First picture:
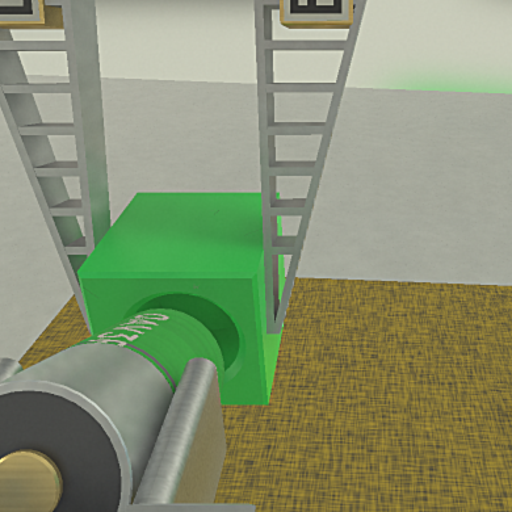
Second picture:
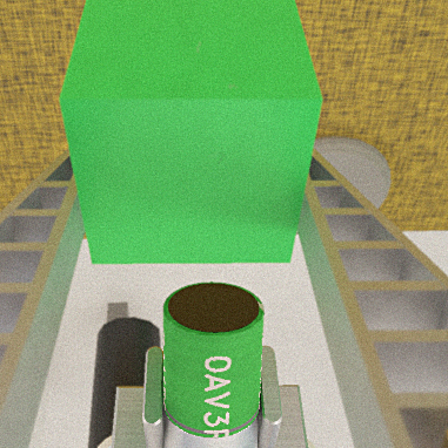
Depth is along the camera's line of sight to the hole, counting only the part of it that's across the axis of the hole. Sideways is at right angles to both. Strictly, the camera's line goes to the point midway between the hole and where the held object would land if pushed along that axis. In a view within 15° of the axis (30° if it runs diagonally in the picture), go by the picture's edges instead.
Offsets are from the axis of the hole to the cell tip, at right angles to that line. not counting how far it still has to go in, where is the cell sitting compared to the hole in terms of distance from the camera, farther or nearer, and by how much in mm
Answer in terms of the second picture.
nearer, 13.7 mm
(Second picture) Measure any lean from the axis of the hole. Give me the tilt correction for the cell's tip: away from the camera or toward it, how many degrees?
Toward the camera, 26°
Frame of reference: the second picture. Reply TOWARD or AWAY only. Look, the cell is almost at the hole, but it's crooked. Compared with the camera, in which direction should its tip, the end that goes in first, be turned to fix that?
TOWARD
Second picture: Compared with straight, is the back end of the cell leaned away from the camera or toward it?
Toward the camera
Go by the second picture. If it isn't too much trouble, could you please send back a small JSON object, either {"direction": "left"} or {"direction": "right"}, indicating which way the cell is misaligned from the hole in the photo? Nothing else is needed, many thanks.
{"direction": "right"}
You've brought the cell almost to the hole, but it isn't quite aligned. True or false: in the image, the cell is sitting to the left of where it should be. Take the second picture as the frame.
False
